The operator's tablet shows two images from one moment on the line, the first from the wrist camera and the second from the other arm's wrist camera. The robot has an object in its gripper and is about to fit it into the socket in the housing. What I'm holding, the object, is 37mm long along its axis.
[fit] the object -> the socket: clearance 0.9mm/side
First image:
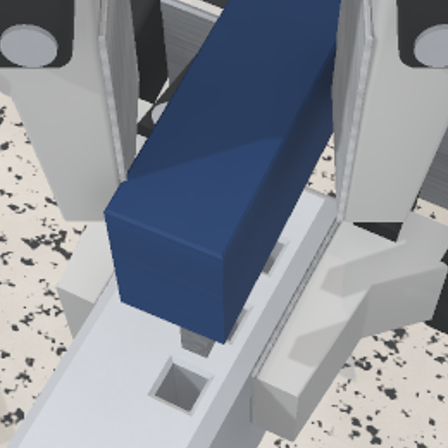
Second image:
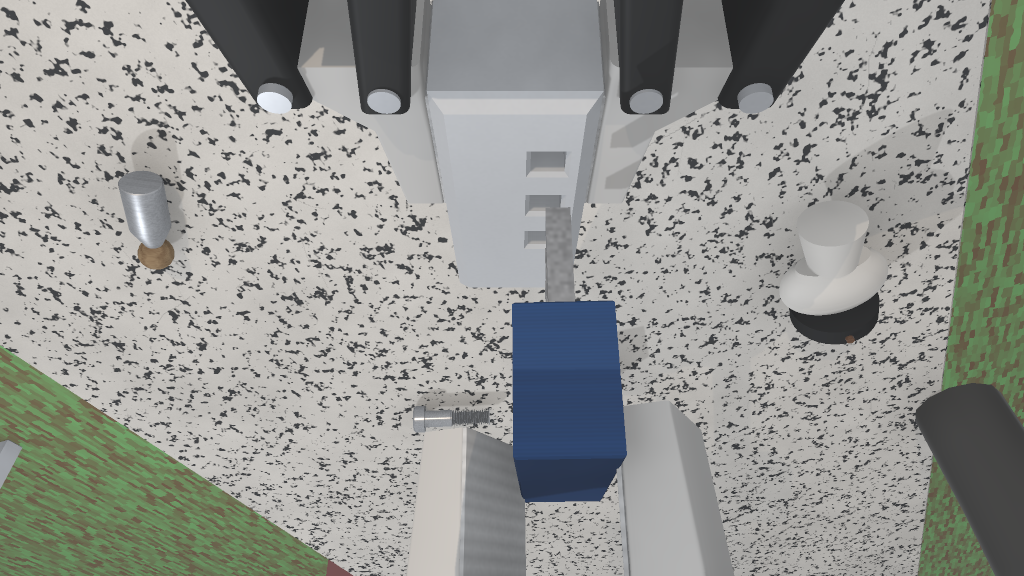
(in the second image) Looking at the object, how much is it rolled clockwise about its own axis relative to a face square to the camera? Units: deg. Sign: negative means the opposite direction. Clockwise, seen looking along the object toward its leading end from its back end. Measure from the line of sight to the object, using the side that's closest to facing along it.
2
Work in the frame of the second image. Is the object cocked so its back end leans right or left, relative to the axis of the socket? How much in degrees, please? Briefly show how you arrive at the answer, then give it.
Leading end at (556, 252)
30 mm back along its center line: (563, 437)
If it were straight, that would be at (561, 437)
The difference has a component of 1.7 px right
At about 6.98 px/mm, that's 1.7 / 6.98 = 0.2 mm
Its back end leans asin(0.2 / 30) = 0° that way
So: 0 degrees
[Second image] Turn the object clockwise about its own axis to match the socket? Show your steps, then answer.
Across its leading end, its midline runs from (545, 253) to (567, 252)
Matched to the socket, that would run from (545, 252) to (567, 252)
So it's rolled about 2° counterclockwise
So: yes
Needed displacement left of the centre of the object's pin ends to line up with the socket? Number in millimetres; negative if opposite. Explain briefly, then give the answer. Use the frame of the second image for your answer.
Leading end at (556, 252), socket at (545, 206)
Gap along the axis ≈ 10.6 mm
Pushed straight in, it lands at (554, 197)
Its miss has a component of 9.6 px right
Scale that way ≈ 5.84 px/mm
Offset = 9.6 / 5.84 = 1.6 mm
So: 1.6
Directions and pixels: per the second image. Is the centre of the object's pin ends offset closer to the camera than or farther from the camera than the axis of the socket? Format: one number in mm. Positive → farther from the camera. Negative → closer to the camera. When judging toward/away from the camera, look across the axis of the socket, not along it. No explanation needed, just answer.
-2.5
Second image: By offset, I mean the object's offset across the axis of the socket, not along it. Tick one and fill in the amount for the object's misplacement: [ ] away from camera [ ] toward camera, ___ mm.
Toward camera, 2.5 mm
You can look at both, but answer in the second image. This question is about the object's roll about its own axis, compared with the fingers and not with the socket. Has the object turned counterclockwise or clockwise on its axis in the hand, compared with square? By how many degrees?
24 degrees clockwise
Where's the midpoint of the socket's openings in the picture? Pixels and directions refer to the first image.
(221, 315)
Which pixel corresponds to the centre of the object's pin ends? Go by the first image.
(239, 267)
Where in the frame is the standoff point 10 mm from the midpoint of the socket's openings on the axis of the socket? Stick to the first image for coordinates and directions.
(220, 280)
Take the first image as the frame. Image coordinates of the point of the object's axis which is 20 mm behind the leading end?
(240, 183)
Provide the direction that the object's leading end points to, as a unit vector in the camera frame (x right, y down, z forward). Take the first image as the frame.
[0.01, 0.41, 0.91]
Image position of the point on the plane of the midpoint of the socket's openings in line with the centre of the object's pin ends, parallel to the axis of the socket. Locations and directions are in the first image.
(239, 304)
